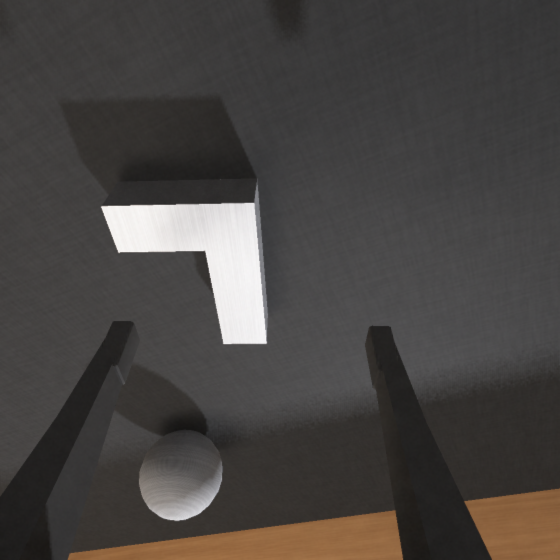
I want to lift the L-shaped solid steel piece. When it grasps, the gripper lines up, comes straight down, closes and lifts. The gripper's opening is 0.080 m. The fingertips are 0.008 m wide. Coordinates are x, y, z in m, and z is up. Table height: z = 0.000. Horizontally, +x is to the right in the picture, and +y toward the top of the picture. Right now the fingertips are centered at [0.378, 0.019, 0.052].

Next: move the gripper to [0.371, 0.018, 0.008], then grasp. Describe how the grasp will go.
It's held firmly, and lifts cleanly.

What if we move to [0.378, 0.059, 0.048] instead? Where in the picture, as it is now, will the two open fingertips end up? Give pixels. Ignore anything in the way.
[109, 229] and [383, 234]

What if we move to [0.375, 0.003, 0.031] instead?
[153, 318] and [345, 321]

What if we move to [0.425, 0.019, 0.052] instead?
[271, 332] and [502, 337]

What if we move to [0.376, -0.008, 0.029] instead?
[162, 330] and [344, 334]

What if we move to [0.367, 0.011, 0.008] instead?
[145, 268] and [323, 272]

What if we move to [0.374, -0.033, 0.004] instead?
[178, 327] and [330, 330]
